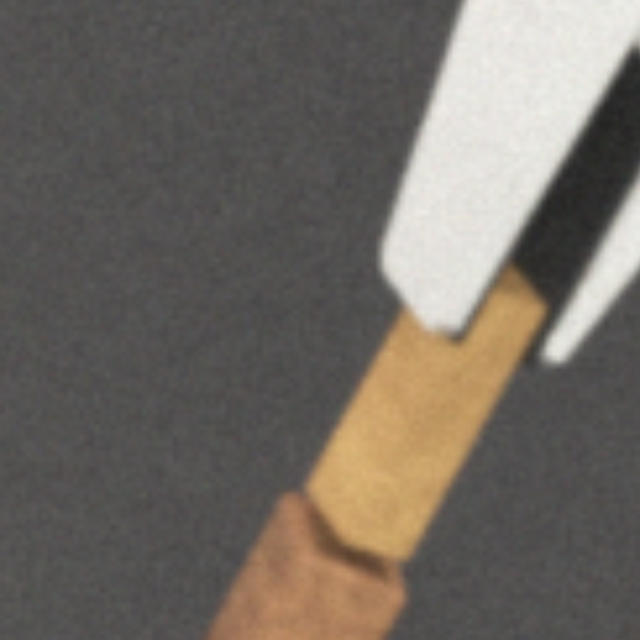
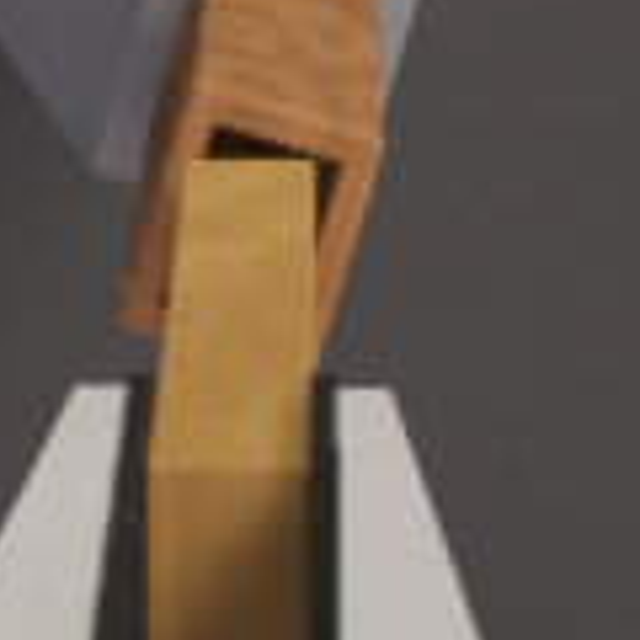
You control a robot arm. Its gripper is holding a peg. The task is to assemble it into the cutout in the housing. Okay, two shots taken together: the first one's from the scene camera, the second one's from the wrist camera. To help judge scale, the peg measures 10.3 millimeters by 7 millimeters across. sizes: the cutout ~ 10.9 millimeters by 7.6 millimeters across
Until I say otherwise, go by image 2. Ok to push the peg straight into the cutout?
Not yet. Roll the peg 17 degrees clockwise, as seen from its tail end. Then slide it straight in.
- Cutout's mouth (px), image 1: (347, 542)
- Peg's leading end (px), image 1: (355, 524)
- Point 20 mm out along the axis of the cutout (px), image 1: (445, 365)
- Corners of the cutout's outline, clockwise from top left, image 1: (305, 503), (375, 533), (388, 582), (317, 551)
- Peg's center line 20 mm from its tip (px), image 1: (453, 346)
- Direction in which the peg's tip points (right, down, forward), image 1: [-0.47, 0.85, 0.23]
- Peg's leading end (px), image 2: (251, 254)
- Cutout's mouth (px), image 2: (249, 234)
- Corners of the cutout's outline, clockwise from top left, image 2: (213, 122), (343, 162), (286, 347), (156, 307)
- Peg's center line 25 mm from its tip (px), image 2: (232, 539)
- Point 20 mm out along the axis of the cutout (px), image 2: (235, 446)
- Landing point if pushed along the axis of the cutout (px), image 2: (252, 235)
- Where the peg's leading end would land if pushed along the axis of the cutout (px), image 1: (345, 542)
